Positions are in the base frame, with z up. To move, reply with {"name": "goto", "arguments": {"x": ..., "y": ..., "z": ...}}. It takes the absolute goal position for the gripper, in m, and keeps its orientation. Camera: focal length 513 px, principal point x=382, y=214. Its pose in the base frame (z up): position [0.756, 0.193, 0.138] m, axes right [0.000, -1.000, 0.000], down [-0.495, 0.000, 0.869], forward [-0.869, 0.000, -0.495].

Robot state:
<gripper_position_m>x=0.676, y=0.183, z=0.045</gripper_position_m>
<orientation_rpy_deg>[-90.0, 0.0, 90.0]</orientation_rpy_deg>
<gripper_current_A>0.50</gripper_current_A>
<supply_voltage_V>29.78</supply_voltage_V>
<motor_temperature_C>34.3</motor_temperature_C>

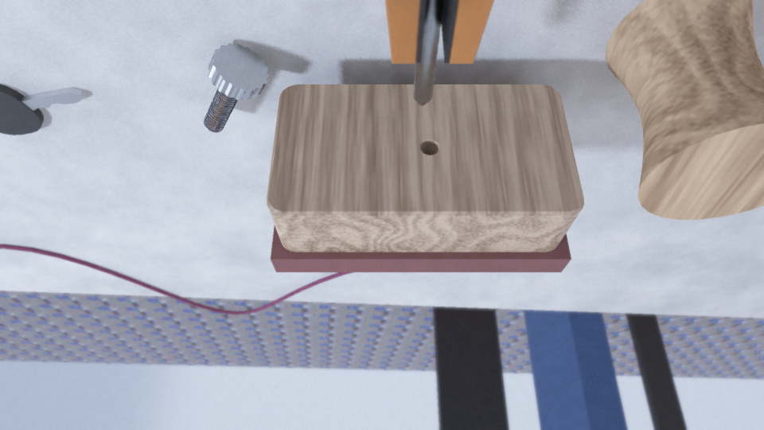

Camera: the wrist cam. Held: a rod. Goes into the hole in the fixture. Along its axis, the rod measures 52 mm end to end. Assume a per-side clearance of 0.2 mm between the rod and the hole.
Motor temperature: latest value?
34.3 C
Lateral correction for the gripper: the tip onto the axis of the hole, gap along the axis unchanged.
{"name": "goto", "arguments": {"x": 0.676, "y": 0.179, "z": 0.045}}
